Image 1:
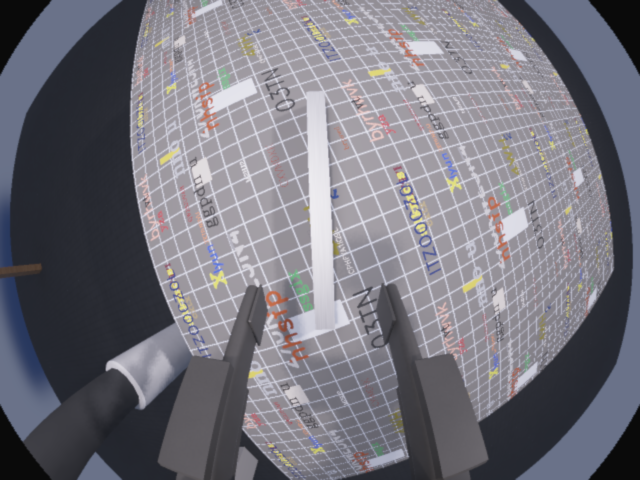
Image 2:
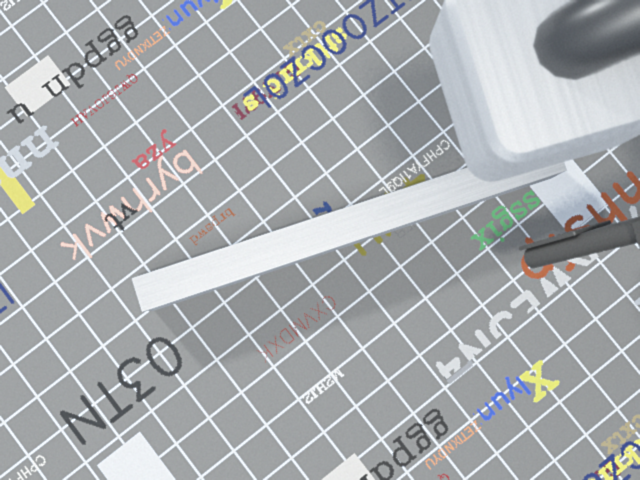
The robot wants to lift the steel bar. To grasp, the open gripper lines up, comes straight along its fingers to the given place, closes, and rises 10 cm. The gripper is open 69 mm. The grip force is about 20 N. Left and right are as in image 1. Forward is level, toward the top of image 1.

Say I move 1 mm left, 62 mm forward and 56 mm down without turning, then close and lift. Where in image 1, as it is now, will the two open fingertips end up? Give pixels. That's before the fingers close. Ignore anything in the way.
(280, 207) and (361, 206)

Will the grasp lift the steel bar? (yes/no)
yes
